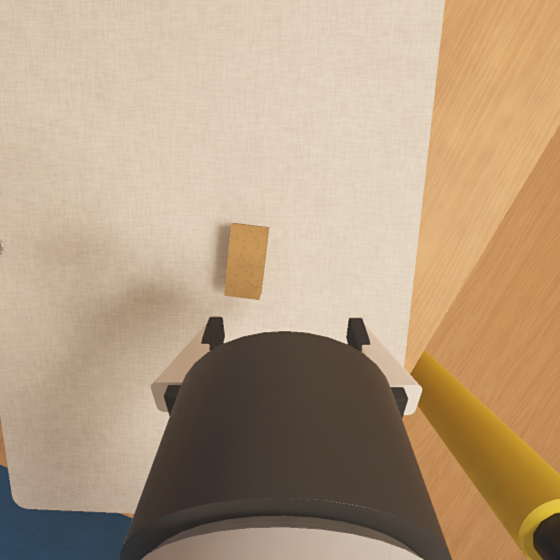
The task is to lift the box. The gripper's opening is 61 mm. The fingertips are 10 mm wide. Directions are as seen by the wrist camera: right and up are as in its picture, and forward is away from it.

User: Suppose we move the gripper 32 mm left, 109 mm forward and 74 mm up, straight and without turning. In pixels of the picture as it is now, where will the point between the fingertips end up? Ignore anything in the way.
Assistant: (244, 219)

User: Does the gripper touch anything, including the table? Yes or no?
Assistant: No

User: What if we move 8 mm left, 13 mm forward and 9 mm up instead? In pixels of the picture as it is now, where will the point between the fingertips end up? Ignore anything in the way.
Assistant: (270, 307)

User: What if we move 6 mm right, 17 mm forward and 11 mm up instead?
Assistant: (295, 302)

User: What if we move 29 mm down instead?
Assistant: (285, 386)

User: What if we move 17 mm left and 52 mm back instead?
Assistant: (235, 351)

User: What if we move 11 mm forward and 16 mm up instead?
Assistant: (285, 294)

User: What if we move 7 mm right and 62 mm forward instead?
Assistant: (293, 313)

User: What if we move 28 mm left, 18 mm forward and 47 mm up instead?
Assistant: (234, 236)

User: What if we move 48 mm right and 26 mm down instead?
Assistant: (381, 379)
